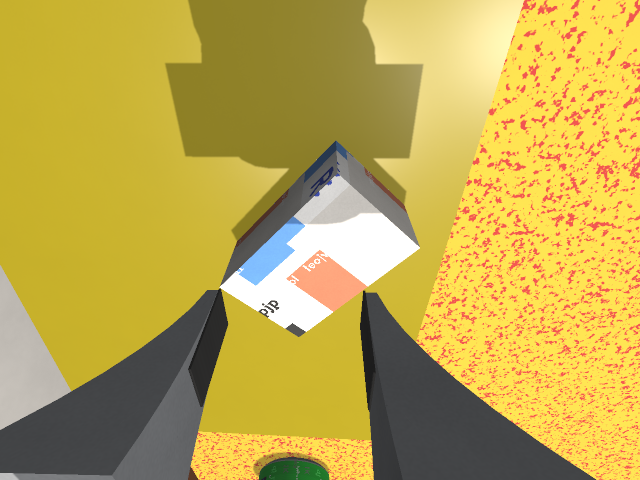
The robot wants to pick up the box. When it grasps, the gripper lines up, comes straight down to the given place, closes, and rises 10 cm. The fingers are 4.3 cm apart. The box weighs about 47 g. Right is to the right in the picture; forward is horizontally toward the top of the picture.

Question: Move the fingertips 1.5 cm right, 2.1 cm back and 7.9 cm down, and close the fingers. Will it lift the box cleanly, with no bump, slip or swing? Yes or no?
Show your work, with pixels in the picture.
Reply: Open fingertips: (295, 229) and (375, 230)
Their height above the table: 1.6 cm
Way in: a finger hits the box at (381, 271).
Answer: No
